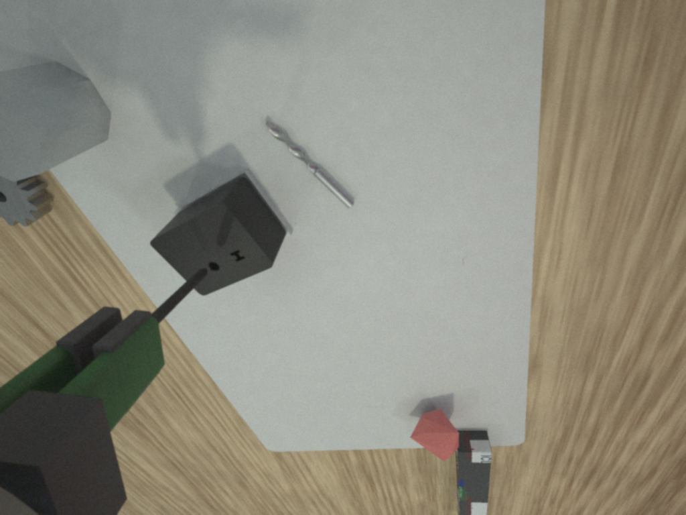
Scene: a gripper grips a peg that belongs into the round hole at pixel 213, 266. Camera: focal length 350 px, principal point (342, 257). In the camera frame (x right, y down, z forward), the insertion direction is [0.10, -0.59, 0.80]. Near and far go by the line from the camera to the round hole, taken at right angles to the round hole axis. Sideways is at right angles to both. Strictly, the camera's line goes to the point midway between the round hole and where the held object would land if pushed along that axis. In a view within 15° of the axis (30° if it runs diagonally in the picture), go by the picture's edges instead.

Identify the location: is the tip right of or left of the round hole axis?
left

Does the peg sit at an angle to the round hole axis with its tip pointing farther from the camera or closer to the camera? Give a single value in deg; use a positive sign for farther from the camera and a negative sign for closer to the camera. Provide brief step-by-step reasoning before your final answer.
Tip at (204, 270)
30 mm back along its center line: (172, 302)
If it were straight, that would be at (174, 315)
The difference has a component of 9.4 px closer to the camera
At about 1.56 px/mm, that's 9.4 / 1.56 = 6.0 mm
Its back end leans asin(6.0 / 30) = 12° that way, so its tip points farther from the camera
Answer: 12

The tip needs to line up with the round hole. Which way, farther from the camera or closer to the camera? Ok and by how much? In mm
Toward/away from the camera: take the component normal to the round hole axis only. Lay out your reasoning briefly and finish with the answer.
Tip at (204, 270), round hole at (213, 266)
Gap along the axis ≈ 10.1 mm
Pushed straight in, it lands at (213, 258)
Its miss has a component of 7.4 px closer to the camera
Scale that way ≈ 1.43 px/mm
Offset = 7.4 / 1.43 = 5.2 mm
Answer: farther, 5.2 mm

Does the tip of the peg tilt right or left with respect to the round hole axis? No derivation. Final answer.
right

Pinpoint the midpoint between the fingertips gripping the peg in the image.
(133, 339)

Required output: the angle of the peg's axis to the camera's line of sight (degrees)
36°

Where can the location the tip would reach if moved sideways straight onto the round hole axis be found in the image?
(205, 279)
